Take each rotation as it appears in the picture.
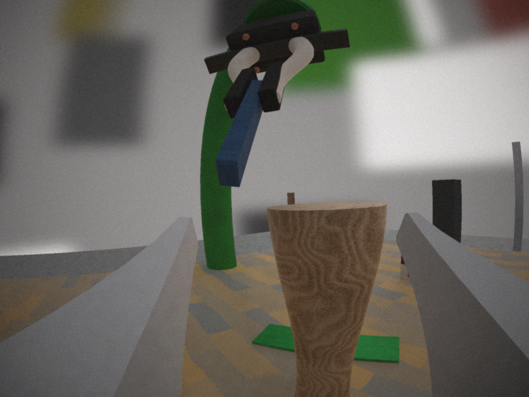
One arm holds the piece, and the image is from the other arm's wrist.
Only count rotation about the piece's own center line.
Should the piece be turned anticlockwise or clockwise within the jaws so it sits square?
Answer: anticlockwise
